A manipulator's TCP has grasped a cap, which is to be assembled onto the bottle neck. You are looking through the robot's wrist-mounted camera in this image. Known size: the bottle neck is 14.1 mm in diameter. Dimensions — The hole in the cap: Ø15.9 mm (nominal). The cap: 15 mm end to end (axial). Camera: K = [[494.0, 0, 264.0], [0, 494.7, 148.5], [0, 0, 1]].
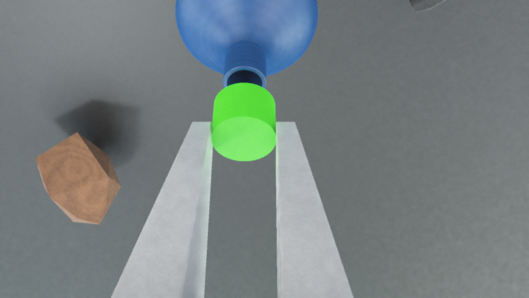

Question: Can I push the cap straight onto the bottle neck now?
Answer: Yes. It's lined up and straight, so slide it straight on.
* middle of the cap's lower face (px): [244, 105]
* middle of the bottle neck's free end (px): [244, 84]
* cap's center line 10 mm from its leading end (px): [244, 128]
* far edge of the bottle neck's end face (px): [244, 100]
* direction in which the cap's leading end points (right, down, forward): [-0.01, -0.74, 0.67]
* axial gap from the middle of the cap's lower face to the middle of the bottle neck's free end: 10.1 mm
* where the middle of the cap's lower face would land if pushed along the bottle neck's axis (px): [245, 84]
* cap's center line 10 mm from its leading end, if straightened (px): [243, 128]
